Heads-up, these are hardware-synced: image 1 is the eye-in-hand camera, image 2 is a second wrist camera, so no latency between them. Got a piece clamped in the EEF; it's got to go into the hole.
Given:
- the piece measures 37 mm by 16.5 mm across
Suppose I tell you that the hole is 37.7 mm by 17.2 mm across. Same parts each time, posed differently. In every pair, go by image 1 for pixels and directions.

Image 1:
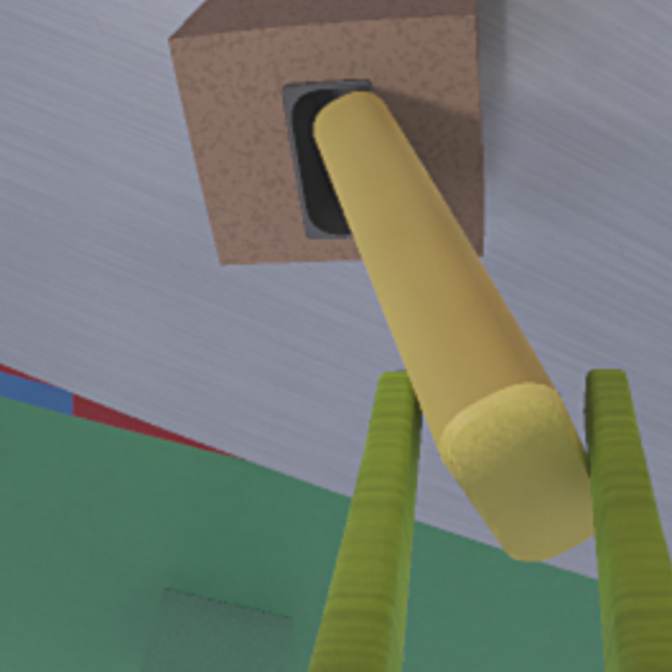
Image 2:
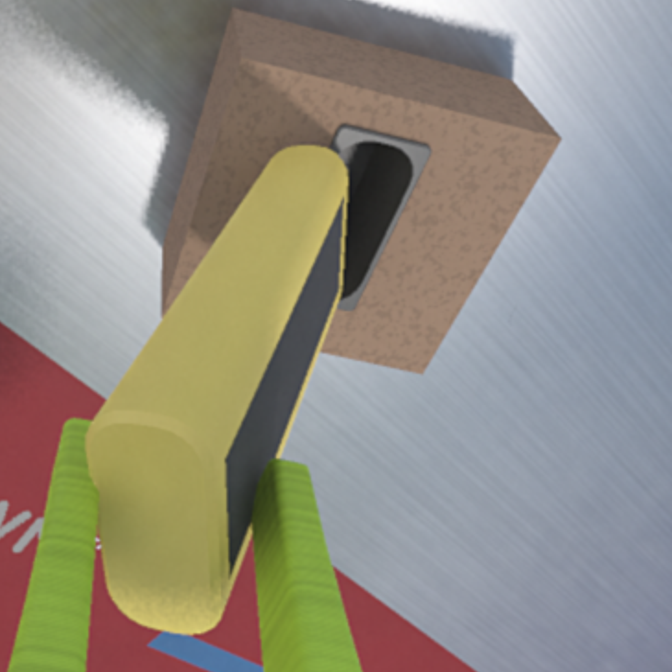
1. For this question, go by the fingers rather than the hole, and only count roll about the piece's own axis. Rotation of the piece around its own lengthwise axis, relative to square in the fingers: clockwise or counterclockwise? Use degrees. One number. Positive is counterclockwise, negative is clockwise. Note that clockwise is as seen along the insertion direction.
19.8

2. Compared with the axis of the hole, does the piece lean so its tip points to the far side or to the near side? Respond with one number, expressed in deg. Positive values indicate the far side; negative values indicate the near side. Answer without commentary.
7.1
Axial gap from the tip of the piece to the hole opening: 4 mm

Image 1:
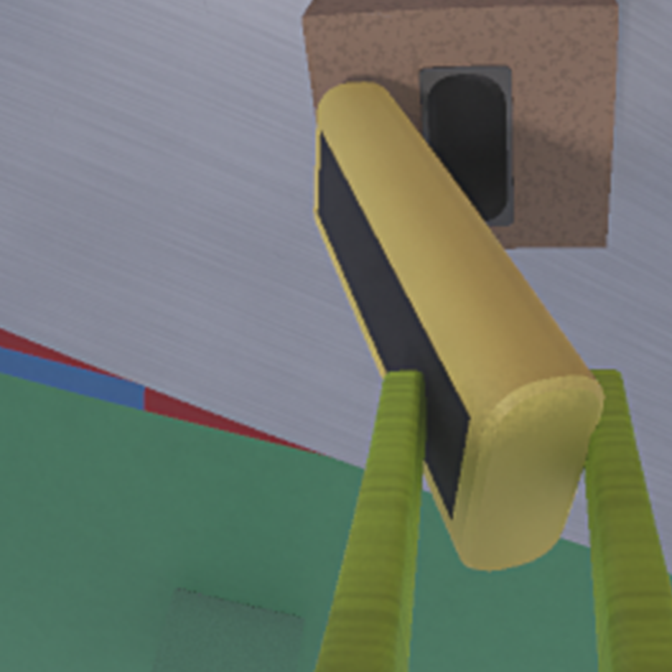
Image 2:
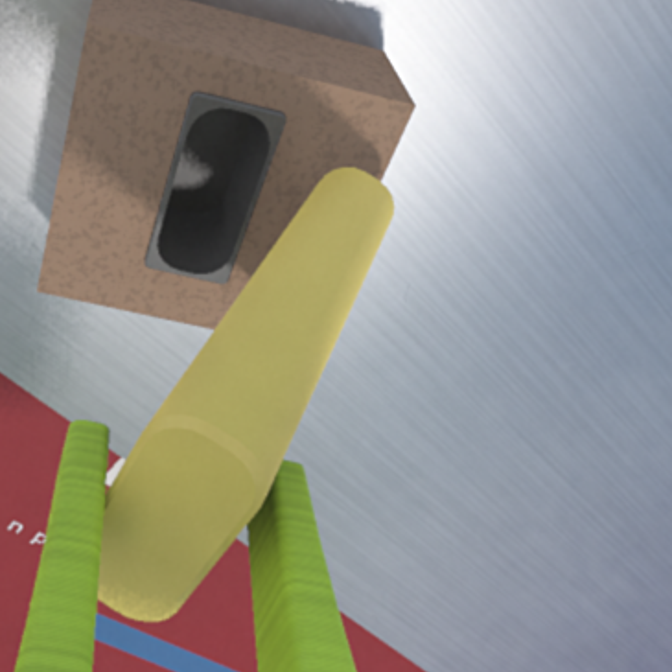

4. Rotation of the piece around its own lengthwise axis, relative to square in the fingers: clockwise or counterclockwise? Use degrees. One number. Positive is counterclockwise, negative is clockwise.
-9.9

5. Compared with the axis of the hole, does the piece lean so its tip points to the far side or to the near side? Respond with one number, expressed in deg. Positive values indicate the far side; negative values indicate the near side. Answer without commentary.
3.8
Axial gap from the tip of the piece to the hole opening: 7 mm

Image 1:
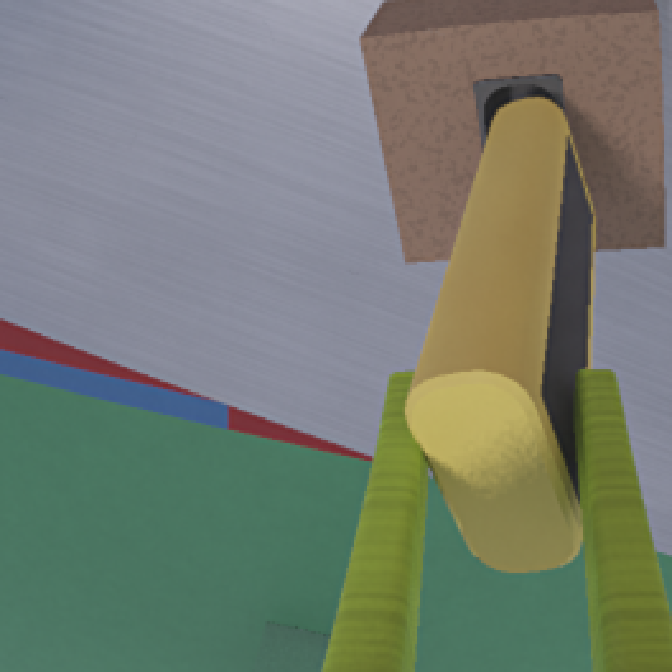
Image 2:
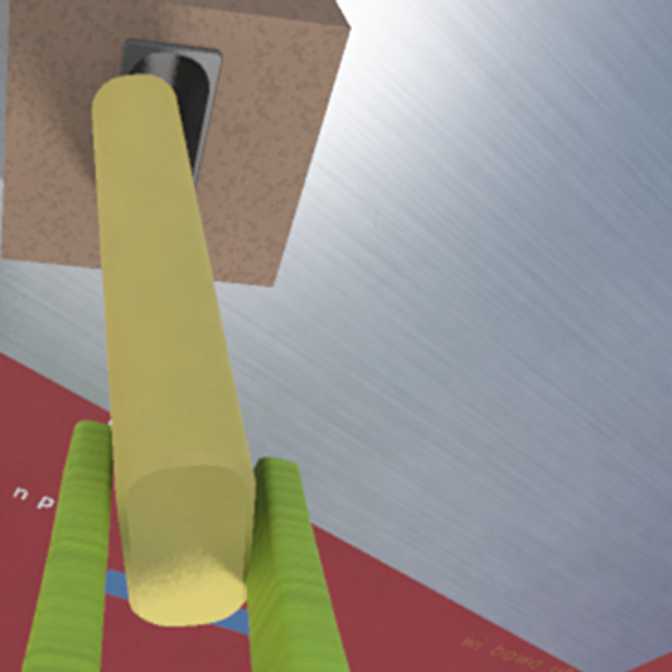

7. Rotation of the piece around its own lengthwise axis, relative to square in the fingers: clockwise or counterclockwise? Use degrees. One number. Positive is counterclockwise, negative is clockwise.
16.9

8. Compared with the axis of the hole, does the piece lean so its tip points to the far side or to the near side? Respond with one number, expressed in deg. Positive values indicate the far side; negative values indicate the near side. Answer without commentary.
2.0
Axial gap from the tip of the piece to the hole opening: 8 mm

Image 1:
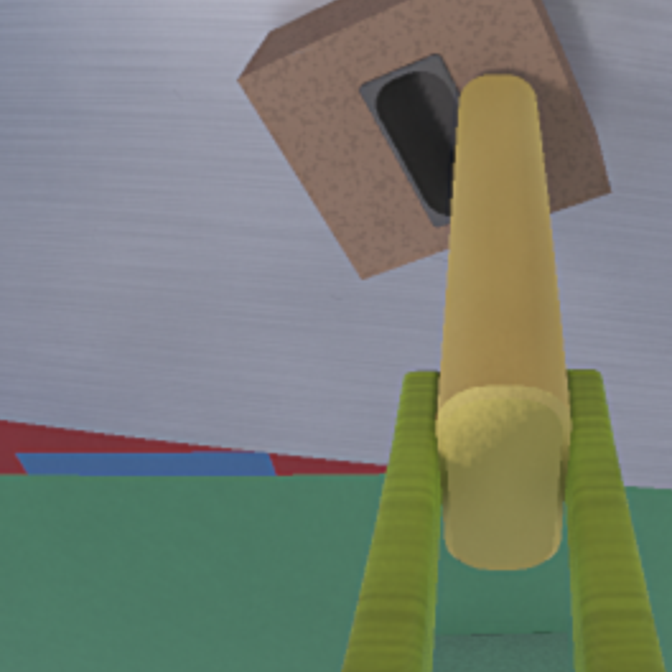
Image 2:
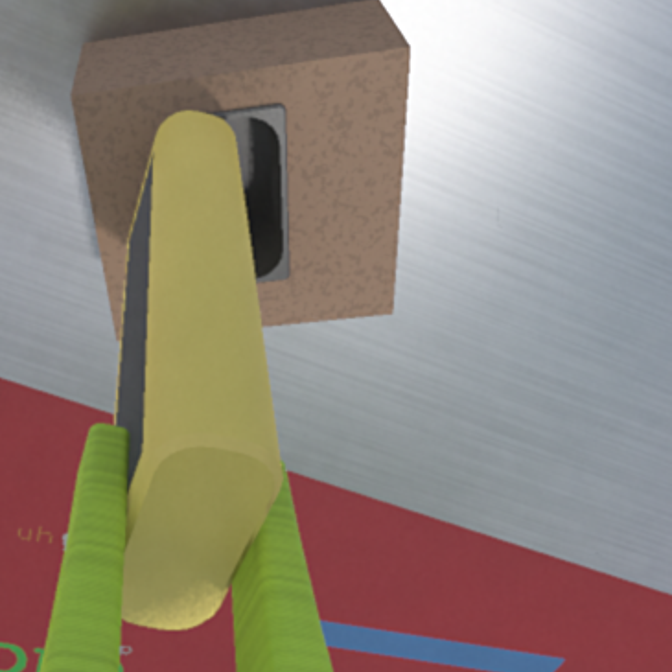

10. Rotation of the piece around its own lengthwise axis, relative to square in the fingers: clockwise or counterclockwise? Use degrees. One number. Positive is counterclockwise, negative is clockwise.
-0.5

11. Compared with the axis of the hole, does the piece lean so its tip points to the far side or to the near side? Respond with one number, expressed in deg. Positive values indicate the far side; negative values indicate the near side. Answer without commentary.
0.1
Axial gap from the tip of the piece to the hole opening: 3 mm
